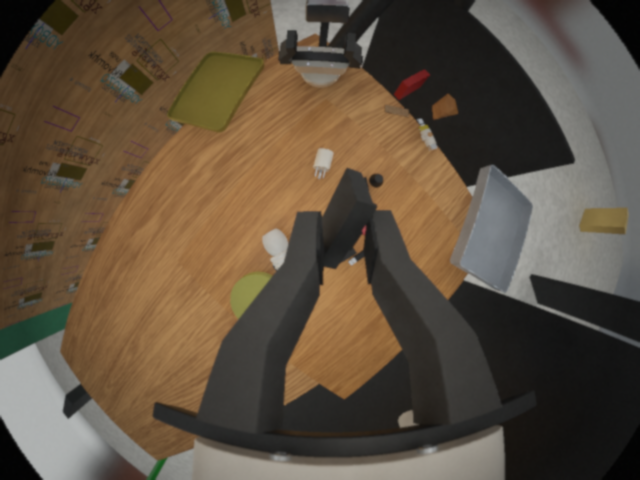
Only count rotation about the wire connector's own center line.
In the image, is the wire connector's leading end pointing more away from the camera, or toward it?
Away

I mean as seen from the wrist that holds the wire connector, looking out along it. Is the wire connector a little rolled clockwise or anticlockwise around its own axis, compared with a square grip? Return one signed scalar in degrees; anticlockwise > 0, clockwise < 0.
-24

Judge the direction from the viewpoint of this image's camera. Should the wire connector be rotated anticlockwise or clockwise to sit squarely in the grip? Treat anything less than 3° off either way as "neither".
Anticlockwise

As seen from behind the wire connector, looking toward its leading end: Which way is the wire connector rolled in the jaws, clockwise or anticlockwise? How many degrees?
Clockwise, 24°
